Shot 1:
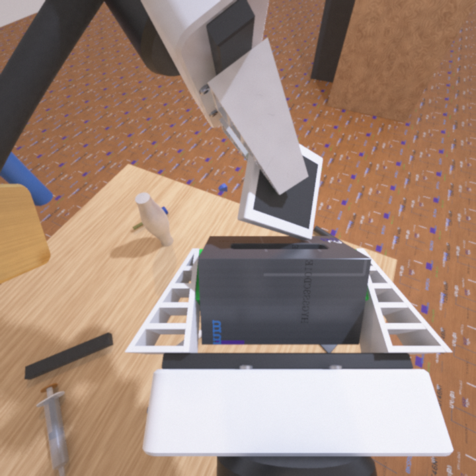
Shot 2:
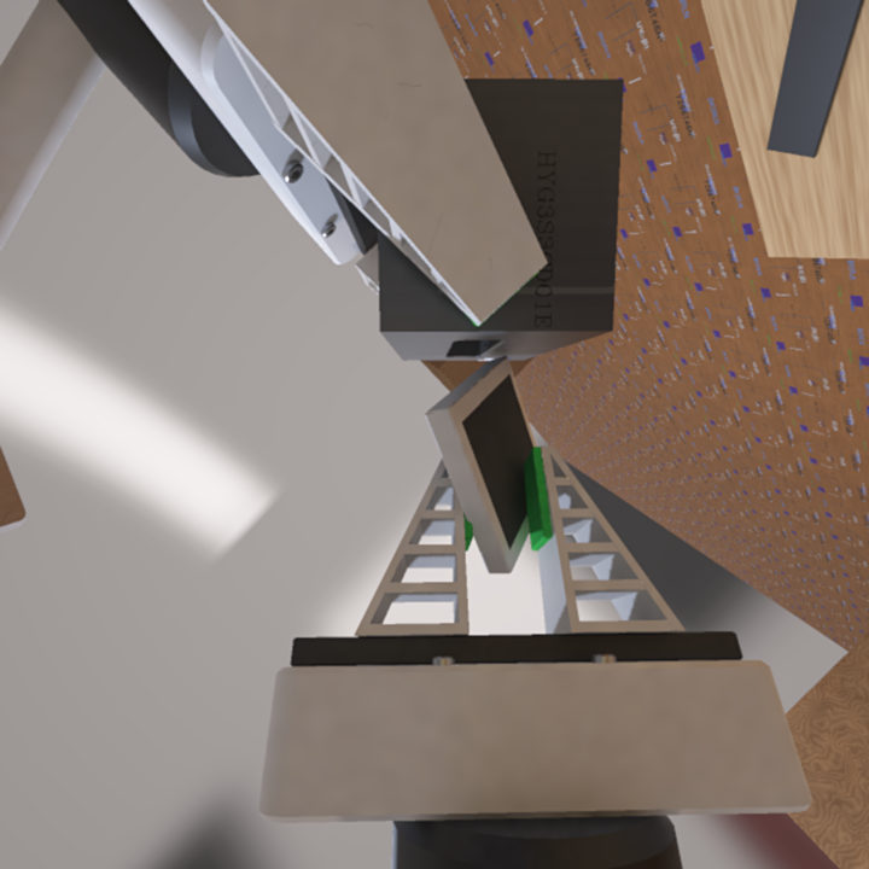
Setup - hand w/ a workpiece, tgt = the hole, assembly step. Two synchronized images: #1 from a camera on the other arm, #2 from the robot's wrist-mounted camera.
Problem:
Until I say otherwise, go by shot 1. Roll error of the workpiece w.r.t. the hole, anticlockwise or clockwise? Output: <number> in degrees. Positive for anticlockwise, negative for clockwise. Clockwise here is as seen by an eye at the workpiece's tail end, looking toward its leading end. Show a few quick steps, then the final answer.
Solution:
Across its leading end, its midline runs from (240, 219) to (306, 239)
Matched to the hole, that would run from (233, 222) to (319, 238)
So it's rolled about 31° anticlockwise
=> 31

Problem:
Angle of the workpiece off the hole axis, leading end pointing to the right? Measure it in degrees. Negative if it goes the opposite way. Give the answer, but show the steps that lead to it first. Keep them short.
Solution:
Leading end at (276, 230)
10 mm back along its center line: (279, 211)
If it were straight, that would be at (277, 210)
The difference has a component of 2.3 px to the right
At about 2.04 px/mm, that's 2.3 / 2.04 = 1.1 mm
Its tail end leans asin(1.1 / 10) = 6° that way, so its leading end points to the left
=> -6

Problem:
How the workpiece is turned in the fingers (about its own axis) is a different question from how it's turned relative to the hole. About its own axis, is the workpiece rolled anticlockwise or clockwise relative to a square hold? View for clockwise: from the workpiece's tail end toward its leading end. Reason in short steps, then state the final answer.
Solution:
Across its leading end, its midline runs from (240, 219) to (306, 239)
Square in the fingers, that would run from (233, 222) to (319, 238)
So it's rolled about 29° anticlockwise
=> anticlockwise

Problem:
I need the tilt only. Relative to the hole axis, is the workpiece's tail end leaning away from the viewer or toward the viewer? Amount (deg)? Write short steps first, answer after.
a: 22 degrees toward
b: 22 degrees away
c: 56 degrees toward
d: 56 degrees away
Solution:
If it were straight, the workpiece would be seen about 79° from end-on
It's seen about 101° from end-on
Its tail end leans 101 - 79 = 22° away from the viewer, so its leading end points toward the viewer
=> b
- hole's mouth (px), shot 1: (278, 246)
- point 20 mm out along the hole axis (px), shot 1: (280, 206)
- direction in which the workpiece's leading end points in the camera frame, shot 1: [-0.17, 0.98, -0.12]
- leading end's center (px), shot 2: (471, 380)
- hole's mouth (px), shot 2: (470, 350)
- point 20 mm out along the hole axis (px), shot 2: (469, 424)
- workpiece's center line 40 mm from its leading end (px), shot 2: (516, 506)
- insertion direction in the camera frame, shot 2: [-0.01, -0.99, -0.12]
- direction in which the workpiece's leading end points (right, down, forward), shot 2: [-0.36, -0.89, -0.29]
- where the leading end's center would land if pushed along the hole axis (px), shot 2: (471, 350)
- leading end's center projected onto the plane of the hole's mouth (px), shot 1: (276, 245)

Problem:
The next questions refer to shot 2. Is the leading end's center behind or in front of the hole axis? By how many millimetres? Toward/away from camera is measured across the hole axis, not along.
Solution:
in front, 1.1 mm

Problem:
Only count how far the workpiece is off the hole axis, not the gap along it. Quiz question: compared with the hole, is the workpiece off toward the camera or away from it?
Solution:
Toward it

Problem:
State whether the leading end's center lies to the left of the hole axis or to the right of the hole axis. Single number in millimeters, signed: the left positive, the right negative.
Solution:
-0.3
